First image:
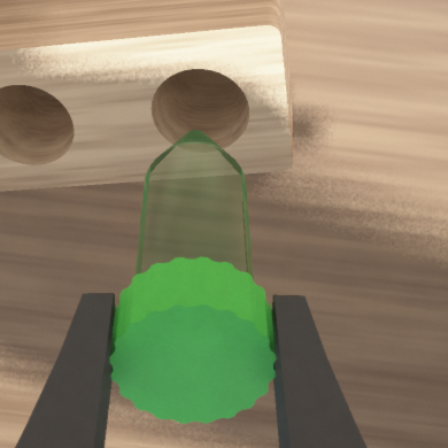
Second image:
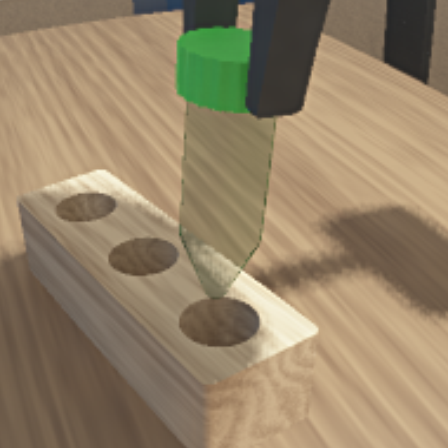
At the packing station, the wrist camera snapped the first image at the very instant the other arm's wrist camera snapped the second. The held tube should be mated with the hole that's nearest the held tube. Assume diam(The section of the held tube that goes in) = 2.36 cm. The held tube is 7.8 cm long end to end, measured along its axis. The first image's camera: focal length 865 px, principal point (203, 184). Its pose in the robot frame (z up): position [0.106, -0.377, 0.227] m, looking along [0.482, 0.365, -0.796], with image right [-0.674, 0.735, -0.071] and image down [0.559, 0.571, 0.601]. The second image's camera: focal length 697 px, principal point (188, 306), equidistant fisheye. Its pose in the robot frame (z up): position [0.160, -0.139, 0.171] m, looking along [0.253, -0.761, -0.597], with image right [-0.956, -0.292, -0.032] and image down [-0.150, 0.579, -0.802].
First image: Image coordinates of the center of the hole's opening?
(200, 112)

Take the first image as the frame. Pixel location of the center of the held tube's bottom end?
(195, 139)

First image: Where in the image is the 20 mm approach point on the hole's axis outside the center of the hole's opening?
(194, 156)

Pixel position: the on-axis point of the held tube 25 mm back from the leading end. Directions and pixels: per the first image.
(195, 196)

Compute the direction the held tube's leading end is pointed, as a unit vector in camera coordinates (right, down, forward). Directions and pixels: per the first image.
[0.00, -0.56, 0.83]

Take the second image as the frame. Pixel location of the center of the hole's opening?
(219, 320)

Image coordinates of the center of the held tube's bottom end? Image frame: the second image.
(215, 293)

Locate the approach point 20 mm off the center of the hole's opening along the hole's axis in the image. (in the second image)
(219, 267)

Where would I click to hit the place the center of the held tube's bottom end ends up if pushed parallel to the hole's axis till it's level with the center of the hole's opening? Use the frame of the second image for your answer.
(215, 321)

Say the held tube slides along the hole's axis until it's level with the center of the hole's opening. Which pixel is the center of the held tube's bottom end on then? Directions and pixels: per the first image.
(198, 116)

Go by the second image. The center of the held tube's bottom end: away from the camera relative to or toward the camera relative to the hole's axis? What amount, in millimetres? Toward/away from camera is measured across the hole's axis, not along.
toward, 0.3 mm

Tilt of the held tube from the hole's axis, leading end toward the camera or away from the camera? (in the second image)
away

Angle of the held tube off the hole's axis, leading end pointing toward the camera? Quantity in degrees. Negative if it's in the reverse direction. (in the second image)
-2

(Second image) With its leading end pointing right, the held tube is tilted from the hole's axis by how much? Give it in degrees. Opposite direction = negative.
-5

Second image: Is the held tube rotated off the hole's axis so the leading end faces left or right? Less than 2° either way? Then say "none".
left
